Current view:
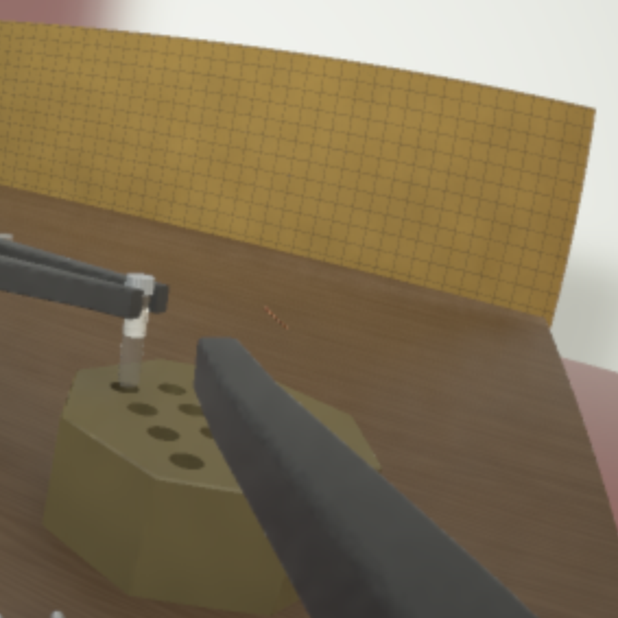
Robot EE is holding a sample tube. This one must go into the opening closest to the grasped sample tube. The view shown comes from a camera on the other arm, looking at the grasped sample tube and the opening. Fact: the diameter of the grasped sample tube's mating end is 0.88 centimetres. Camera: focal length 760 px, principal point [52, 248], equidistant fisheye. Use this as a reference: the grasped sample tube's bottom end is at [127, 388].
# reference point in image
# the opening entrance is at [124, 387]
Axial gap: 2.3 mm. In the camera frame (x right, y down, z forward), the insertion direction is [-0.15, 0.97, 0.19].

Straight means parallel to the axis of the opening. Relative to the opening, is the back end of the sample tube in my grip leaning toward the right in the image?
No
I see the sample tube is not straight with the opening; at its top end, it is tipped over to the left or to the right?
It is tipped to the left.
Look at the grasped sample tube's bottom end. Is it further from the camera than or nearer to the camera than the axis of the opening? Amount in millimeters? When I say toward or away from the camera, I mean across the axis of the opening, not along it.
Can't tell exactly from this view: probably between 15 mm nearer and 3 mm nearer. A closer look or another angle would help.
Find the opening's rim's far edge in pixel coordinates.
[125, 382]
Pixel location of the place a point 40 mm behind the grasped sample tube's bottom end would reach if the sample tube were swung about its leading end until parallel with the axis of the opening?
[145, 293]
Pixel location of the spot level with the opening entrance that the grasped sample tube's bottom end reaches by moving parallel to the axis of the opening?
[126, 393]
